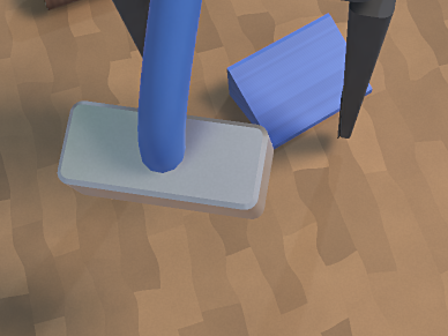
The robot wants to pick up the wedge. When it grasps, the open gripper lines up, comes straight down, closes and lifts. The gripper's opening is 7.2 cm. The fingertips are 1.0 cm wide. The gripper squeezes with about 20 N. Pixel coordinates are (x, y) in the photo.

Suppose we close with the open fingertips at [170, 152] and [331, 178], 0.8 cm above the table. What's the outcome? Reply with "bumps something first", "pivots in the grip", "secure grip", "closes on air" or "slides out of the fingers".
closes on air
